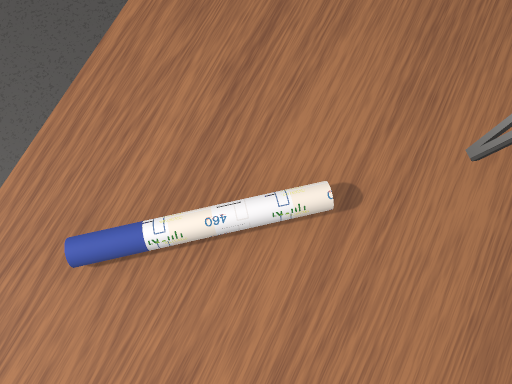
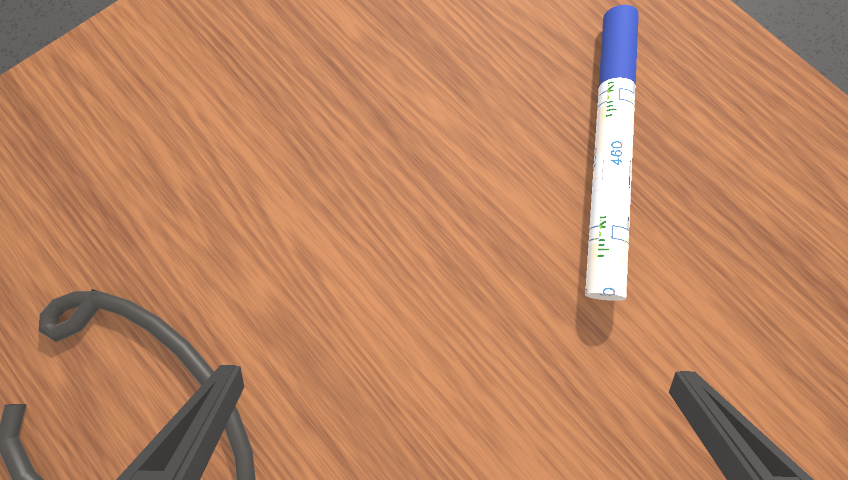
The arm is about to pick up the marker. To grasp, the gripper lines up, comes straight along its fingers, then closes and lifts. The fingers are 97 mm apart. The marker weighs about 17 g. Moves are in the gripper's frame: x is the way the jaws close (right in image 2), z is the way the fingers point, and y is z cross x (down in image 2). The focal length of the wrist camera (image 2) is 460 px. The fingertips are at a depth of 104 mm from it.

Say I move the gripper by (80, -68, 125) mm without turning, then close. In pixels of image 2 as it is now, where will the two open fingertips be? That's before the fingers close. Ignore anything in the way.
(522, 34) and (757, 40)

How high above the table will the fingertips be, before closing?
39 mm

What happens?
The fingers miss it, and close on air.
